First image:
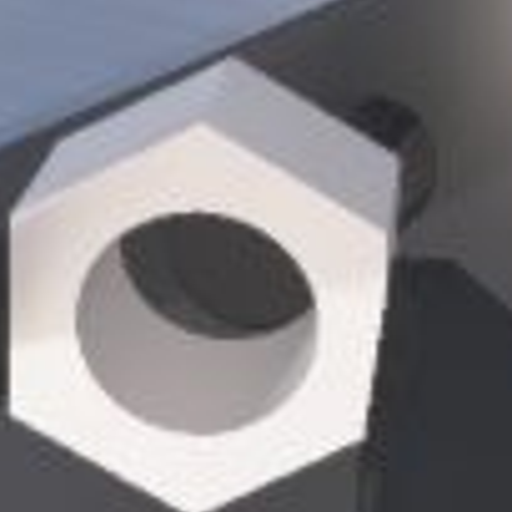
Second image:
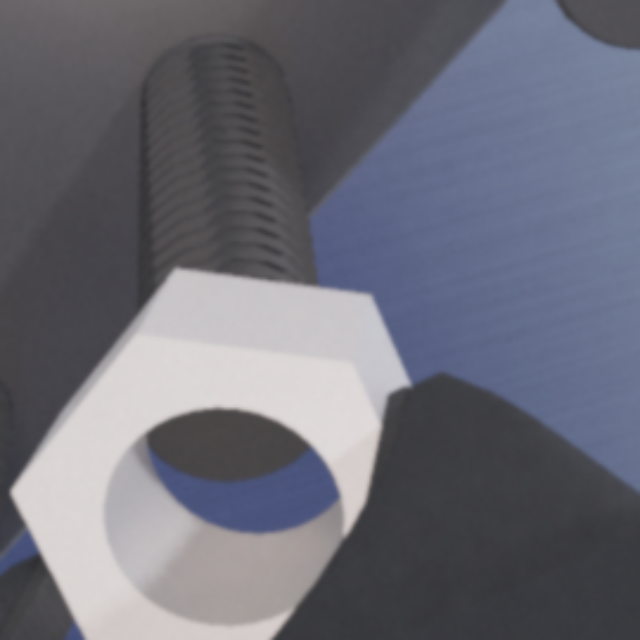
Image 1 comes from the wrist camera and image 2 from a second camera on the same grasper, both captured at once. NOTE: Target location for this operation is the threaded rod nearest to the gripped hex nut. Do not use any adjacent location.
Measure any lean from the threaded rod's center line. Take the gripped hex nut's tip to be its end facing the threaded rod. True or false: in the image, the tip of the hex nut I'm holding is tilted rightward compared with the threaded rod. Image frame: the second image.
True
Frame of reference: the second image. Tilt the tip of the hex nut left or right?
Left
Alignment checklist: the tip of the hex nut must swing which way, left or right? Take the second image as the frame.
left
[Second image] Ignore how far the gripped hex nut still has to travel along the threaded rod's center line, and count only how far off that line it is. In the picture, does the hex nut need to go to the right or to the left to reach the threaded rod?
It needs to go to the left.
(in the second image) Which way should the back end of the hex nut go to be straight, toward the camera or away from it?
Away from the camera, by 14°.
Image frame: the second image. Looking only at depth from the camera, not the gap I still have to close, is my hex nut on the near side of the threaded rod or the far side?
It's on the near side.
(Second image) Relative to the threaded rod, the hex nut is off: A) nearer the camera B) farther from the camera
A
